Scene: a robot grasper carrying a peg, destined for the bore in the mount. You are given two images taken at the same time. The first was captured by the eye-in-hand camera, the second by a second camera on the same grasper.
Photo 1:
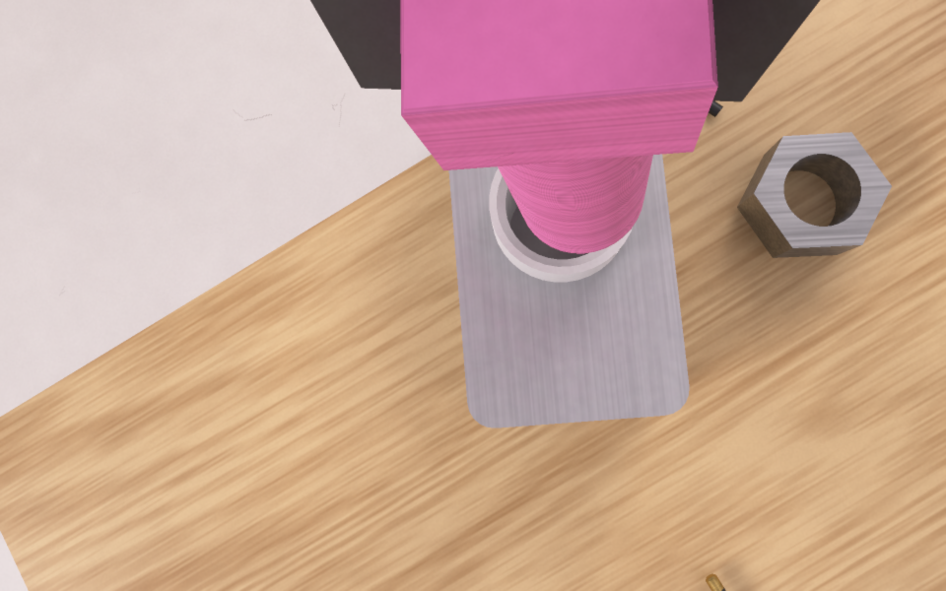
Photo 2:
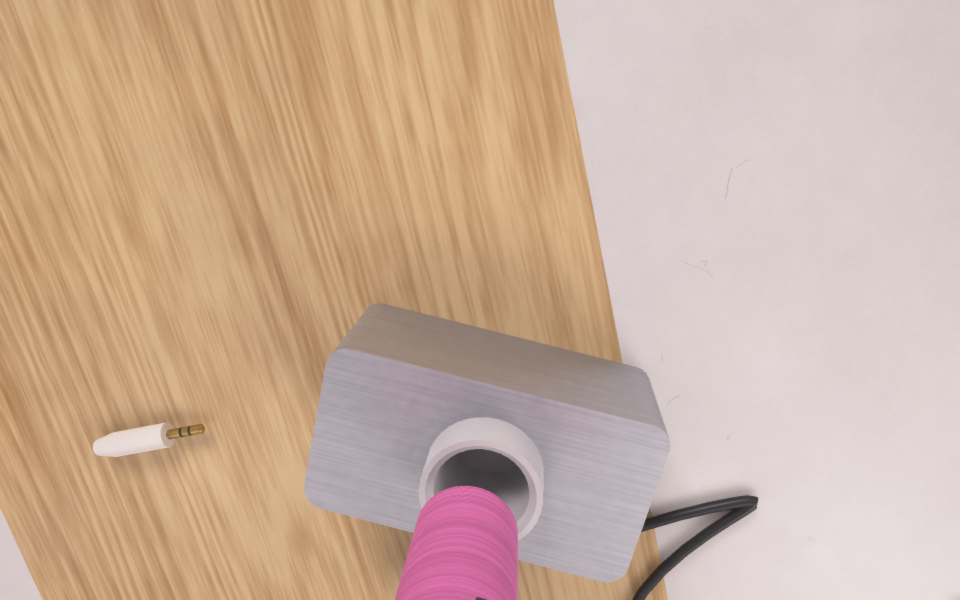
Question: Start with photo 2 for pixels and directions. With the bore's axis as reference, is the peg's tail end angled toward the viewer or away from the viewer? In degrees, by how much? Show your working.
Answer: Tip at [466, 533]
20 mm back along its center line: [460, 578]
If it were straight, that would be at [457, 585]
The difference has a component of 7.5 px toward the viewer
At about 3.65 px/mm, that's 7.5 / 3.65 = 2.1 mm
Its tail end leans asin(2.1 / 20) = 6° that way, so its tip points away from the viewer
So: toward, 6°

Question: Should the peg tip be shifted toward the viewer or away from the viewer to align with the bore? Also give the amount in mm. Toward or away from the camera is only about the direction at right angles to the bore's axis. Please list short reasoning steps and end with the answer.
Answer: Photo 2: tip at [466, 533], bore at [480, 496]
Photo 1: tip at [580, 192], bore at [562, 201]
Let g be the gap along the axis, d the offset away from photo 2's camera, and s the offset to the right in photo 2
s ≈ -1.9 mm
In photo 2 it looks 9.7 mm out along the axis: 0.54 g + 0.84 d + 0.01 s = 9.7
In photo 1 it looks 3.4 mm across the axis (right is positive): 0.94 d - 0.35 s = 3.4
Solving: g = 13.5 mm, d = 2.9 mm
So: toward, 2.9 mm
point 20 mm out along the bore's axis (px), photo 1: [567, 177]
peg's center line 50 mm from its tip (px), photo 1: [568, 104]
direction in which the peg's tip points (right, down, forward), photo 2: [0.07, -0.19, 0.98]
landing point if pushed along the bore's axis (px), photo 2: [471, 504]
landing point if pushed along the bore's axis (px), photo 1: [576, 207]
